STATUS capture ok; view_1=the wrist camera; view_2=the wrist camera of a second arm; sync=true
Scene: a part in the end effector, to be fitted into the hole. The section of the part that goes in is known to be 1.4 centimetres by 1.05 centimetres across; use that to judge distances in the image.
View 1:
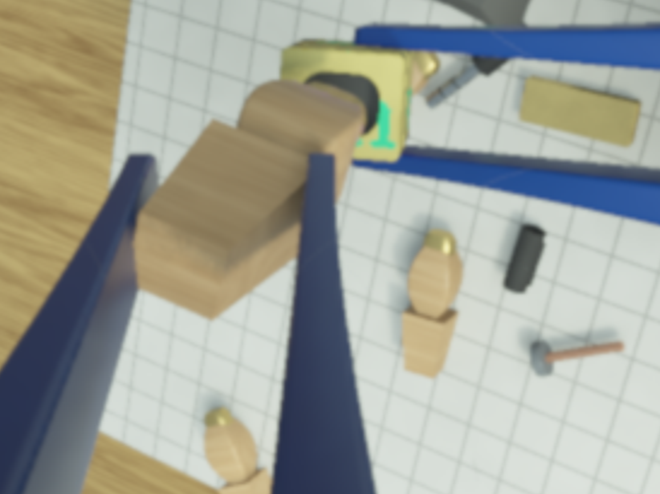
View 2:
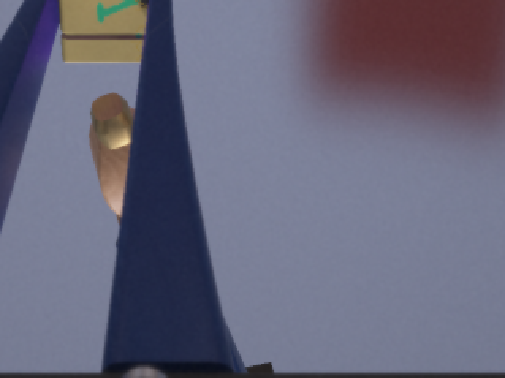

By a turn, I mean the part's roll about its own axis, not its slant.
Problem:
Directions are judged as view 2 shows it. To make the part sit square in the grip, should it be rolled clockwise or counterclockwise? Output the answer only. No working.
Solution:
clockwise
